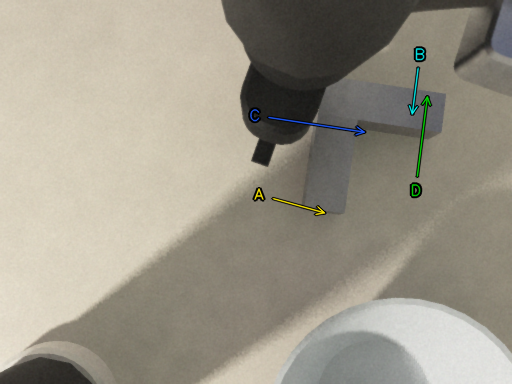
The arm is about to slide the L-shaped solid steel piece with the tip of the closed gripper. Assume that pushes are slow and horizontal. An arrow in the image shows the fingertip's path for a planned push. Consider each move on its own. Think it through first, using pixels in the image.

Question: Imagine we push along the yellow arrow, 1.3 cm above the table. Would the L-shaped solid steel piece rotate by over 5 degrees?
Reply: Center of mass: (356, 133)
Path: (273, 198) to (324, 212)
Looking along the push, its line passes 6.0 cm right of the center of mass.
Pushing on the right turns it counterclockwise.
Answer: Yes

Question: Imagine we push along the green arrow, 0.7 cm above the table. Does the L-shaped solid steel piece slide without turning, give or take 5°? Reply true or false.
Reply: Center of mass: (356, 133)
Path: (417, 176) to (427, 96)
Looking along the push, its line passes 4.7 cm right of the center of mass.
Pushing on the right turns it counterclockwise.
Answer: false
